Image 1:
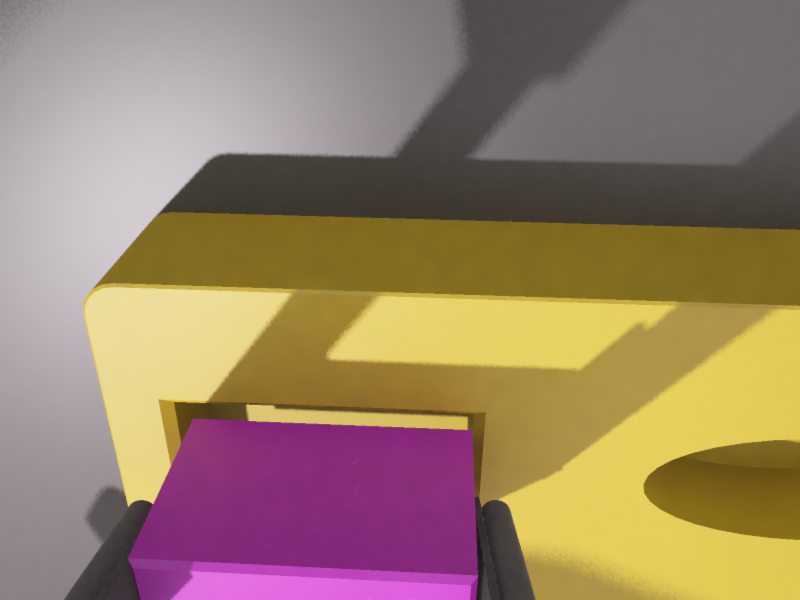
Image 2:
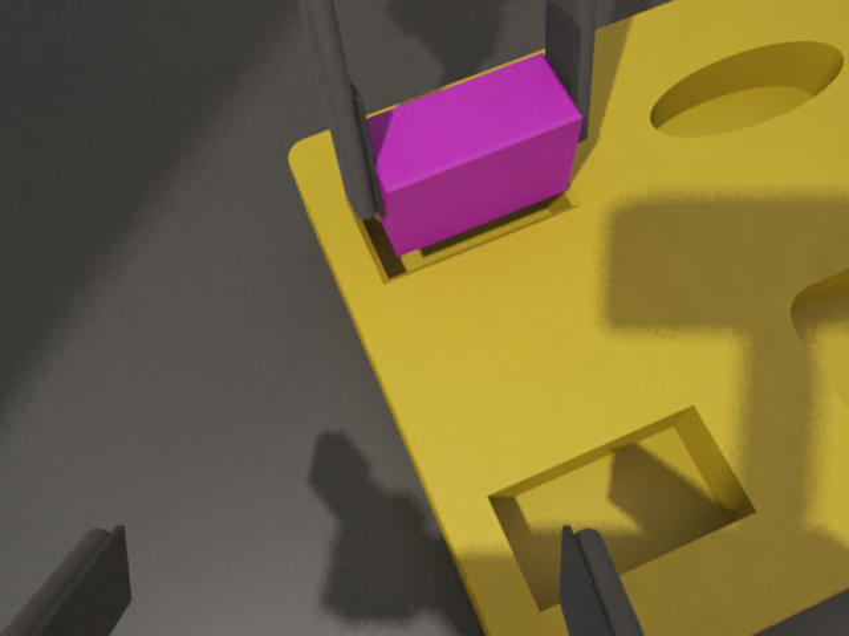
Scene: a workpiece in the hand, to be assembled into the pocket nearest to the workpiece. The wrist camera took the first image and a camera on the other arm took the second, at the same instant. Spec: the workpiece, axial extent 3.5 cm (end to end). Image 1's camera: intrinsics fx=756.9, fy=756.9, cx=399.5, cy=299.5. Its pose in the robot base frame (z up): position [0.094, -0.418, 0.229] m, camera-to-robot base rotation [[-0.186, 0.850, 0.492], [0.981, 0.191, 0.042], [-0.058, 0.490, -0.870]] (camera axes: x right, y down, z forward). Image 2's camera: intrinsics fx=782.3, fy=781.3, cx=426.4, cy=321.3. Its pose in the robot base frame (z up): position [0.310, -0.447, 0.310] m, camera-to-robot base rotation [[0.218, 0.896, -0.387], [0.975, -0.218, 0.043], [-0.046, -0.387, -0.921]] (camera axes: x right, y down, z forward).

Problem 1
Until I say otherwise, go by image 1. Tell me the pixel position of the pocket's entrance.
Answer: [324, 470]

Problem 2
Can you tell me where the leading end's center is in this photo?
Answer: [334, 466]

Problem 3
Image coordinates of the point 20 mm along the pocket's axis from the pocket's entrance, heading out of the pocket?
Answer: [306, 551]

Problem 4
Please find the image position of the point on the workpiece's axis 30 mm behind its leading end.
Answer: [309, 597]

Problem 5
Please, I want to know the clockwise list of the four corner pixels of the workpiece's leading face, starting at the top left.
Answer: [200, 419], [466, 430], [461, 511], [213, 499]

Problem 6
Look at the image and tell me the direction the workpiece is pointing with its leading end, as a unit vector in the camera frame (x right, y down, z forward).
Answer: [0.06, -0.49, 0.87]

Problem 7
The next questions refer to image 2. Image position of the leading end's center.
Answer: [467, 194]

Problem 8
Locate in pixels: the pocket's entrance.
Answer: [462, 200]

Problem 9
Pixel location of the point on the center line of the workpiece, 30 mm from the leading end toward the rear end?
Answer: [467, 129]

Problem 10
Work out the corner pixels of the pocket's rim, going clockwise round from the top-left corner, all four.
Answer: [352, 198], [530, 130], [573, 201], [387, 276]

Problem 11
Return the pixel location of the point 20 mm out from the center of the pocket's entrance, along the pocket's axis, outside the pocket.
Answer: [461, 159]

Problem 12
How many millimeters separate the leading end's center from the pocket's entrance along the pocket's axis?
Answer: 0 mm

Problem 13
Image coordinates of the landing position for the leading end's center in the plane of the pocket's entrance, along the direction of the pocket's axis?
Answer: [467, 194]

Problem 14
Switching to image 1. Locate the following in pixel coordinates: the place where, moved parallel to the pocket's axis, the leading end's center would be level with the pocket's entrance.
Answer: [334, 465]

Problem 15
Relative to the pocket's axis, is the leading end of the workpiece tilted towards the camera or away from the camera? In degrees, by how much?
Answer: 0°

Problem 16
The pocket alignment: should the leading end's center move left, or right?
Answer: left

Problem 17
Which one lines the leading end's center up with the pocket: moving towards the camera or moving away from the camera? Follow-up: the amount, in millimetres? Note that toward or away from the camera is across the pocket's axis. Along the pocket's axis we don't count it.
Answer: away, 2 mm
